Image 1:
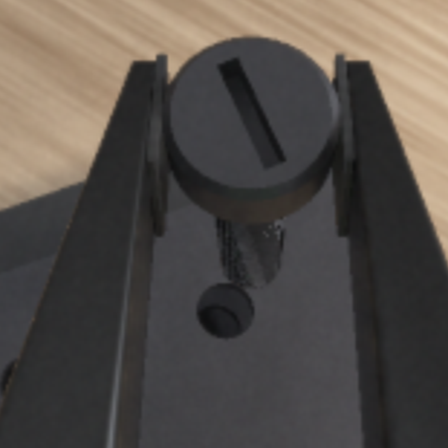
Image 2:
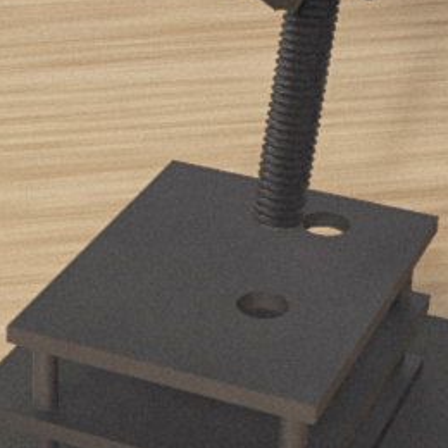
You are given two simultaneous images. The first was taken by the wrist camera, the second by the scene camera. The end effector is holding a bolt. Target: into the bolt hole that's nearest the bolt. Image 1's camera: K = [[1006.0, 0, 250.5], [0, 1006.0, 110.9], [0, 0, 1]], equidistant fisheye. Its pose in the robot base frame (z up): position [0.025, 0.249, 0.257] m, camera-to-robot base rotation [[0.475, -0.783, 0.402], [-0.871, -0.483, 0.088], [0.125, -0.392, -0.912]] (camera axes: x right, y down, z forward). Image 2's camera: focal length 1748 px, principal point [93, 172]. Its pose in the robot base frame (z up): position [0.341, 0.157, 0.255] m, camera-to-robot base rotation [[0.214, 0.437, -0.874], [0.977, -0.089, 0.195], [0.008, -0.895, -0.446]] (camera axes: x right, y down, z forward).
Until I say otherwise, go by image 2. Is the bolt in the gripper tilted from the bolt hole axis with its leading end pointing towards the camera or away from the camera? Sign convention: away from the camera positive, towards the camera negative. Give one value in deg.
-5
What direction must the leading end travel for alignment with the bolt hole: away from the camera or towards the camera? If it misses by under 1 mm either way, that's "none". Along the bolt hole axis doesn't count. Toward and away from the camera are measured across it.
away
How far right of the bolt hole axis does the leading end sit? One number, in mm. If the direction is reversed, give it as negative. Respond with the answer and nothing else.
1.7
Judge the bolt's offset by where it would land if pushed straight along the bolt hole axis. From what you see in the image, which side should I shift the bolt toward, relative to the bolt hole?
The left
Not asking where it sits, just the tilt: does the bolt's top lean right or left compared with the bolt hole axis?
right
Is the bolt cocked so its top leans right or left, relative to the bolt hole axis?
right
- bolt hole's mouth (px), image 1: [225, 310]
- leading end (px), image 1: [250, 260]
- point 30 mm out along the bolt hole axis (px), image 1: [245, 269]
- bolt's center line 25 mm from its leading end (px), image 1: [250, 211]
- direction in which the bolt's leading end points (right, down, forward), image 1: [0.00, 0.40, 0.92]
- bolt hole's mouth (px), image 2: [263, 305]
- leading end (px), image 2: [276, 222]
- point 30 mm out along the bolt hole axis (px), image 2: [271, 164]
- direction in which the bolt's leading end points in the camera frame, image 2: [-0.11, 0.92, 0.37]
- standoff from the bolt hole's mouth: 20.4 mm
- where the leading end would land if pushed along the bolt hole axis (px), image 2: [271, 316]
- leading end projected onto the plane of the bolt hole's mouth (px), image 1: [236, 289]
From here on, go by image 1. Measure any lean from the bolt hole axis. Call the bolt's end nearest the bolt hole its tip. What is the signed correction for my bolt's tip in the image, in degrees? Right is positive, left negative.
-7°
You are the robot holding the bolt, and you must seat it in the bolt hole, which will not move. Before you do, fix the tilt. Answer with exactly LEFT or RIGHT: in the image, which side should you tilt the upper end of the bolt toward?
RIGHT
